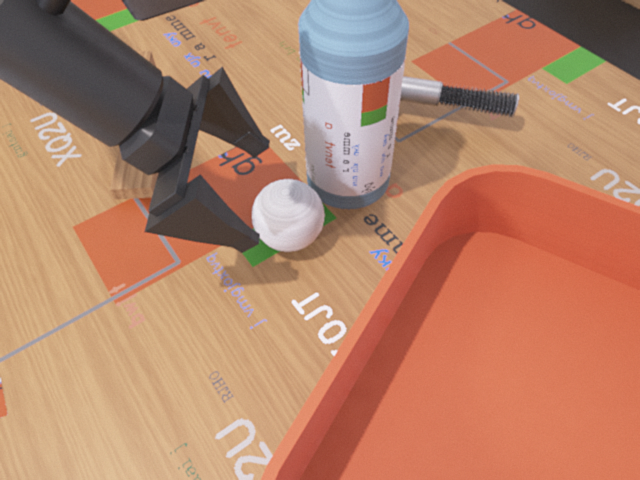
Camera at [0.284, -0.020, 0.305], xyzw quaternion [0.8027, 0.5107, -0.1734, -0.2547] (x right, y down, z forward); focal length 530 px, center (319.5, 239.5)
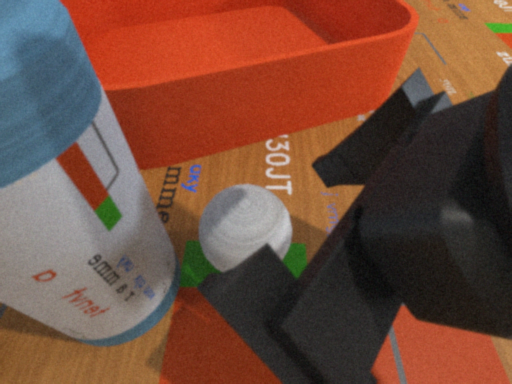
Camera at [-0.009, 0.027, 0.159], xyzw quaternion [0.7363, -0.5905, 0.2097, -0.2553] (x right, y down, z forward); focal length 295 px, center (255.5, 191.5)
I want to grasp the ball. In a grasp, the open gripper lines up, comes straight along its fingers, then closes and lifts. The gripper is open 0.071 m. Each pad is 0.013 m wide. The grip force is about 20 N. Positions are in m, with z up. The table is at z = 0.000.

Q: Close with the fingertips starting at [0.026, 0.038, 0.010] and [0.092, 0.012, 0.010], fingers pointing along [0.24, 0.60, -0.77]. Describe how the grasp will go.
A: It's held firmly, and lifts cleanly.
